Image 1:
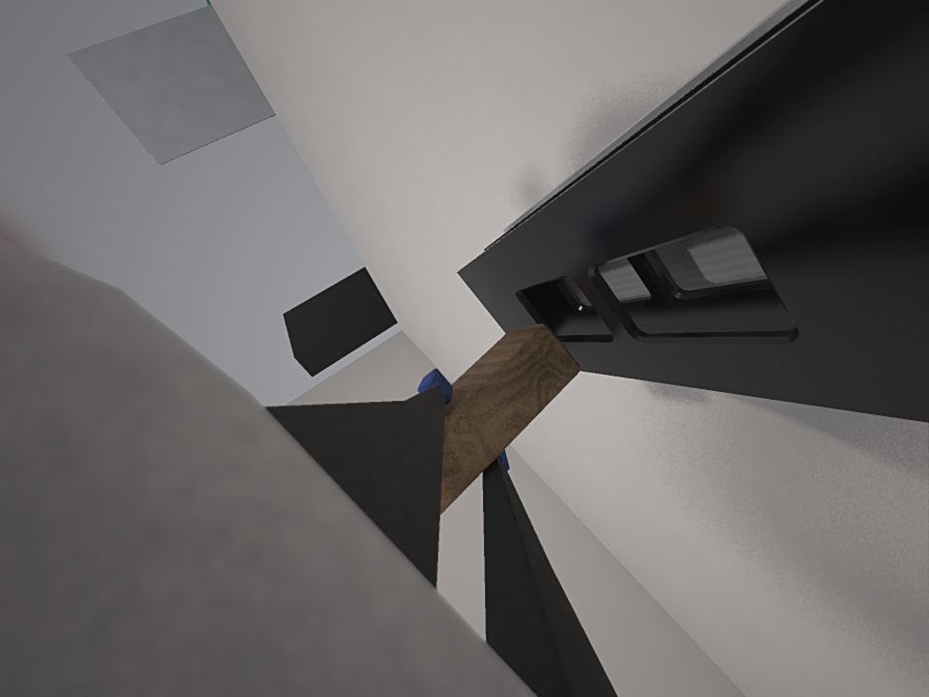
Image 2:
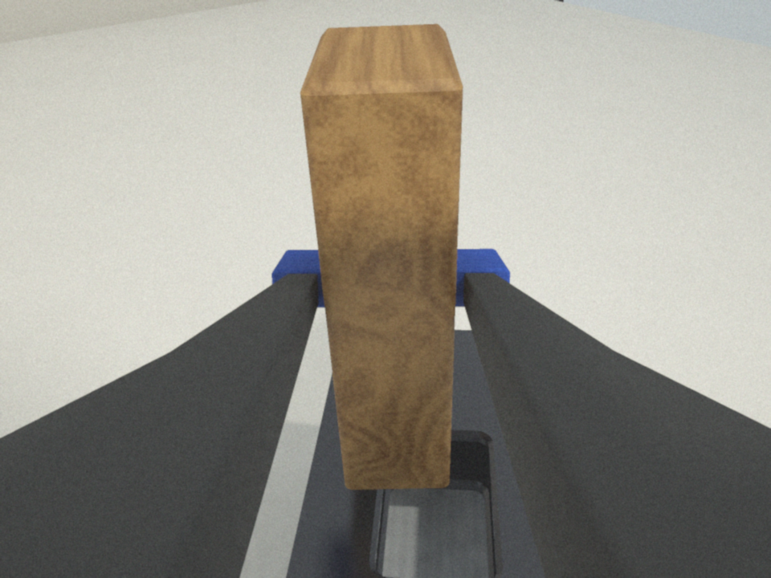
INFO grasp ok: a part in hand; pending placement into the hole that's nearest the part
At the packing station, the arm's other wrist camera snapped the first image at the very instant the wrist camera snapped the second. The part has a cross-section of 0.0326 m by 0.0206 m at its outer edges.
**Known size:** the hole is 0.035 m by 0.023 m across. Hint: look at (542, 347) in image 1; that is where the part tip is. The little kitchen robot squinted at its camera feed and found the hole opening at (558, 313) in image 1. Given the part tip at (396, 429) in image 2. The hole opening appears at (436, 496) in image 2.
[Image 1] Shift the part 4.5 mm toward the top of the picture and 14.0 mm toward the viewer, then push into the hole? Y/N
No. Roll the part 5° clockwise, as seen from its back end. Then make that move, and slide it straight in.
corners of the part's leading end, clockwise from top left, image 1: (511, 331), (546, 324), (580, 366), (539, 364)
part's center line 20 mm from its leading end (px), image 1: (504, 384)
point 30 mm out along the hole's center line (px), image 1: (494, 374)
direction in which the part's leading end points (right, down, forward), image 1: [0.72, -0.66, 0.19]
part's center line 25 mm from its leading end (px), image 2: (393, 341)
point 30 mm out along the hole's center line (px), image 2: (438, 392)
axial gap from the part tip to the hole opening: 6.9 mm
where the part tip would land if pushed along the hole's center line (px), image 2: (397, 450)
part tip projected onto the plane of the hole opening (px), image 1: (555, 334)
